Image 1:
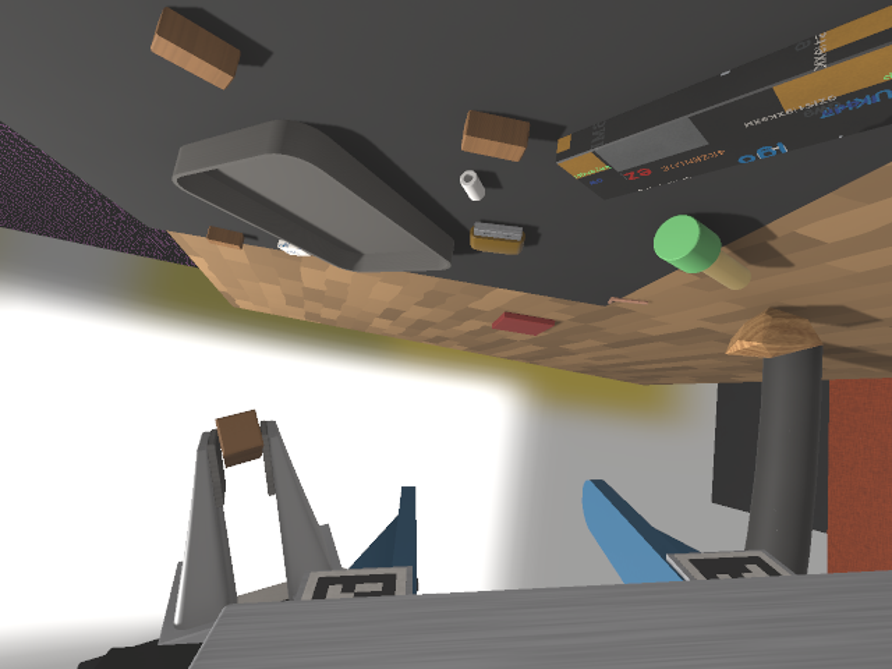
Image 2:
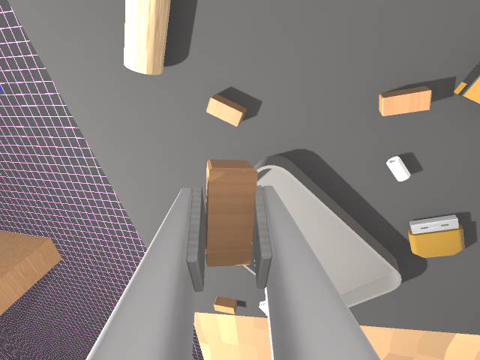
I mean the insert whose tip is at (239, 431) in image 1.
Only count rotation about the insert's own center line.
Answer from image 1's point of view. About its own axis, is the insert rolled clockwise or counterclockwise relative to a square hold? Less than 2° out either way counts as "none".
counterclockwise
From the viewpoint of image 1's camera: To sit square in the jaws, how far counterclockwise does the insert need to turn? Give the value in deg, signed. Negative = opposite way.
-6
